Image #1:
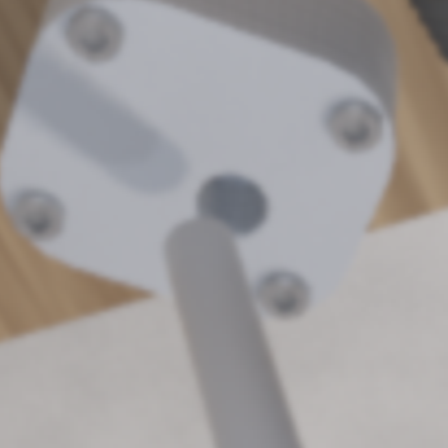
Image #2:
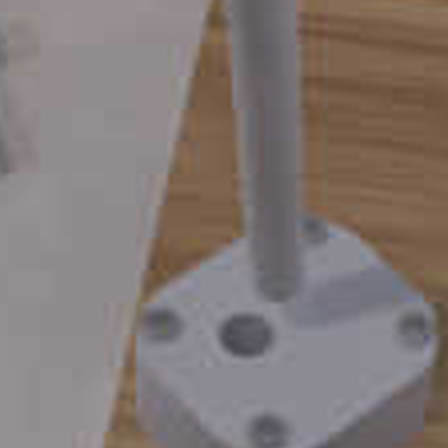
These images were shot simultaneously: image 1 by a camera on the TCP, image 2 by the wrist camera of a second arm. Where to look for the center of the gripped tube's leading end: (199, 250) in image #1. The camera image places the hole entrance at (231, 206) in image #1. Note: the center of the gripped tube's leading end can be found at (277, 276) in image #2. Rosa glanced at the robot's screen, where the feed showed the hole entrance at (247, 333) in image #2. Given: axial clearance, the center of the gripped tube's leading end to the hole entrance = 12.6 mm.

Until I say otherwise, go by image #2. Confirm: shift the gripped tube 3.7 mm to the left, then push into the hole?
Not yet. Tilt the gripped tube's rear end 4° to the right and 15° away from the viewer, pivoting on its tip. Then make that move, and slide it straight in.

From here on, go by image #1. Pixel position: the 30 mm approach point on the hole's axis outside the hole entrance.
(203, 381)

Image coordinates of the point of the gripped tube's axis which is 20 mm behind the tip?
(232, 360)

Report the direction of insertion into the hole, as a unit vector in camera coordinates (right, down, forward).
[-0.01, -0.65, 0.76]

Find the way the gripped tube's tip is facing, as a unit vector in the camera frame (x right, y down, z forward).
[-0.27, -0.60, 0.76]

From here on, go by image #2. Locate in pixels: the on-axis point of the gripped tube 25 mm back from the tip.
(272, 192)

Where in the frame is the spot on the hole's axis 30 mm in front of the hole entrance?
(256, 191)

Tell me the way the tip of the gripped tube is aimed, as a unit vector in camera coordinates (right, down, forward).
[0.02, 0.50, 0.86]

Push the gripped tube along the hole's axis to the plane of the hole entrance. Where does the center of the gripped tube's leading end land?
(273, 333)

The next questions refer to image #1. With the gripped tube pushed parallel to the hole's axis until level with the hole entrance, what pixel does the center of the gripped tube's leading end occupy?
(211, 181)

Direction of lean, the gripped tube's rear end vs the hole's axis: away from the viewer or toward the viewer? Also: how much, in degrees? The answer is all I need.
6° toward

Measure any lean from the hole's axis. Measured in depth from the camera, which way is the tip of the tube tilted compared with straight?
Away from the camera
